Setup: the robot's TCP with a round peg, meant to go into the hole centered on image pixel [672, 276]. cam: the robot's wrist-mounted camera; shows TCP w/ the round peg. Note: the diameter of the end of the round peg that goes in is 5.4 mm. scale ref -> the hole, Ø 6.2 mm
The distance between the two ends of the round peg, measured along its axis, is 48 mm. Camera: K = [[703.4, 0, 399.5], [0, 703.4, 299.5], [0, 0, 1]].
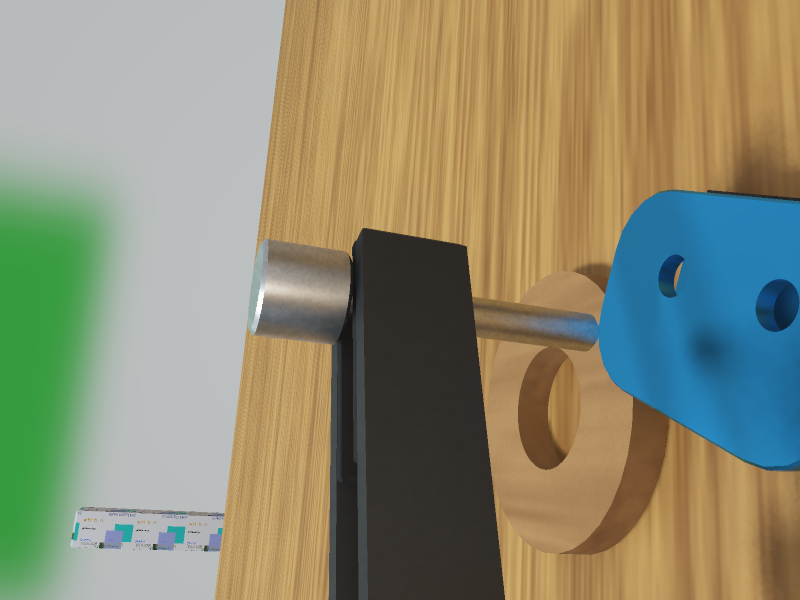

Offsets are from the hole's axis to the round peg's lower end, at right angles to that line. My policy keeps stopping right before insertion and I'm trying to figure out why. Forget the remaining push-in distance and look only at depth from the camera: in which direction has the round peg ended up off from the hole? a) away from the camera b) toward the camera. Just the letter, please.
a
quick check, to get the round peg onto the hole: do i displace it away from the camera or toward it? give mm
toward the camera, 3.0 mm
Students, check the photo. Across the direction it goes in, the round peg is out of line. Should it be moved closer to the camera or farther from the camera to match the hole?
Closer
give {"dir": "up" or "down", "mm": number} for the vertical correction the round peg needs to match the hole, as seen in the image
{"dir": "up", "mm": 9.8}
